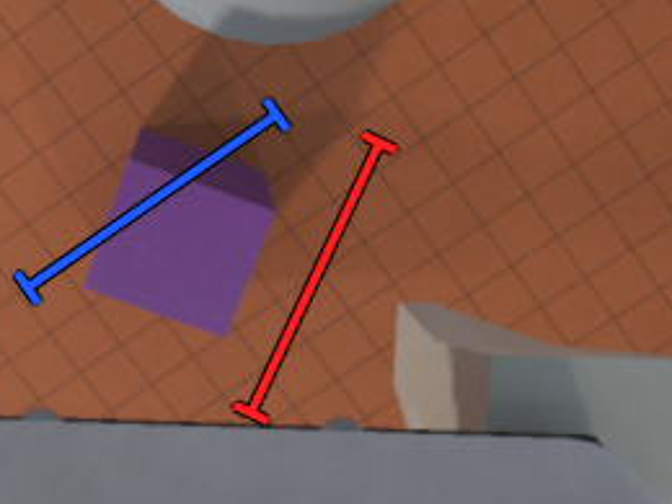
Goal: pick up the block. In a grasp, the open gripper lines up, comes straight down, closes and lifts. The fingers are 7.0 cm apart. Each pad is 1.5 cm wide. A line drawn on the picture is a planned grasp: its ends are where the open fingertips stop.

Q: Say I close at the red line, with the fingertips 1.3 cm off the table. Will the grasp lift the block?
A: No.
